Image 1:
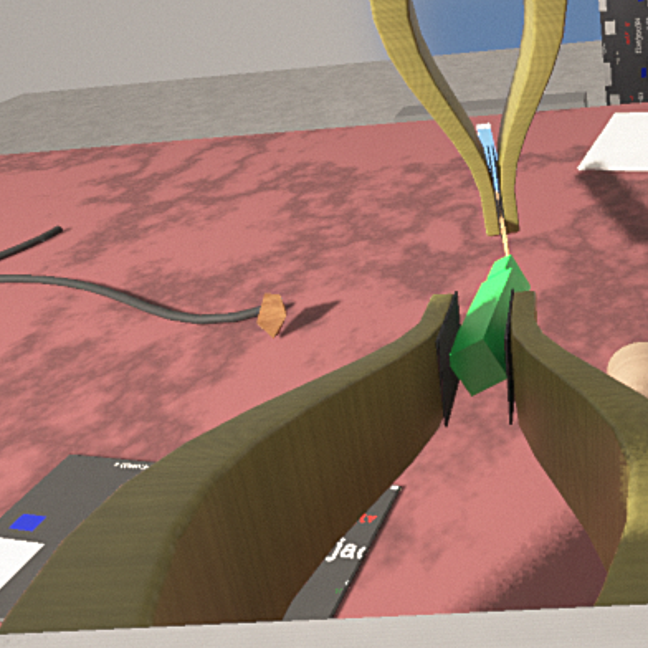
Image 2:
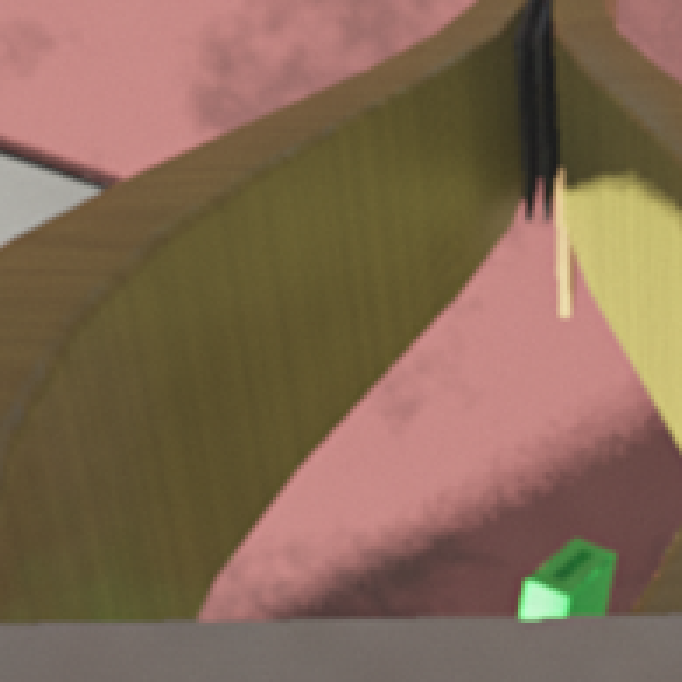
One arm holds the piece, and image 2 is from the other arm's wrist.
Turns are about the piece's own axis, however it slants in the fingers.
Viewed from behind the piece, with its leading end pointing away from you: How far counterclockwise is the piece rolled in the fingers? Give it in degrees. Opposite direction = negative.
28
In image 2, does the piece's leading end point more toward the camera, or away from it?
Toward
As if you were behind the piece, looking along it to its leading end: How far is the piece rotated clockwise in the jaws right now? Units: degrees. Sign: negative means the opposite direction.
-28
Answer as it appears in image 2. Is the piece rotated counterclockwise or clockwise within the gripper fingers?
Clockwise
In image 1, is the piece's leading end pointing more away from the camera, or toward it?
Away
